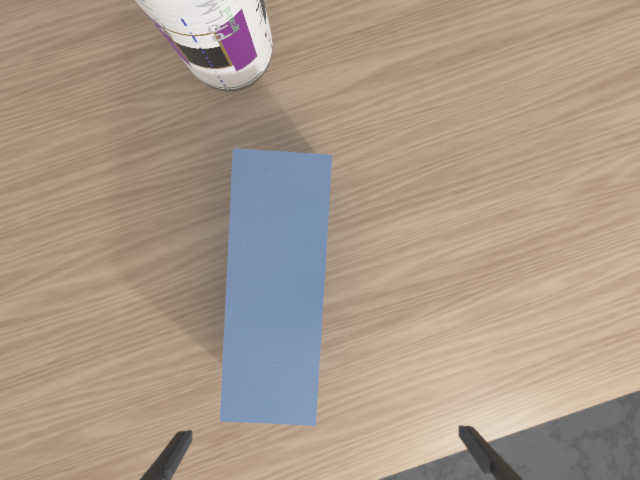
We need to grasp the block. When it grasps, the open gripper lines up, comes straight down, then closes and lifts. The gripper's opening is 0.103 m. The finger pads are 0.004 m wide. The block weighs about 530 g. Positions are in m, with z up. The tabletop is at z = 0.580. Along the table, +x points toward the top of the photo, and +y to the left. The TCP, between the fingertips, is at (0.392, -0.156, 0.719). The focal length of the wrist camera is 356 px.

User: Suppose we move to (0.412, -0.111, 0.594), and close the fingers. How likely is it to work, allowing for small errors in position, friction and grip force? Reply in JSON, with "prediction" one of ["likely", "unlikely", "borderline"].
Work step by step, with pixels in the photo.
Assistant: Open fingertips: (187, 306) and (328, 305)
Their height above the table: 0.014 m
Way in: clear.
The fingers overlap it by 0.046 m from their tips.
Width at the pads: 0.059 m
Once gripped, the pads press on it about 10° from head-on.
Weight: about 530 g
Center of mass: (279, 281), 0.020 m horizontally from the middle of where it's gripped
The pads can hold that.
Answer: {"prediction": "likely"}
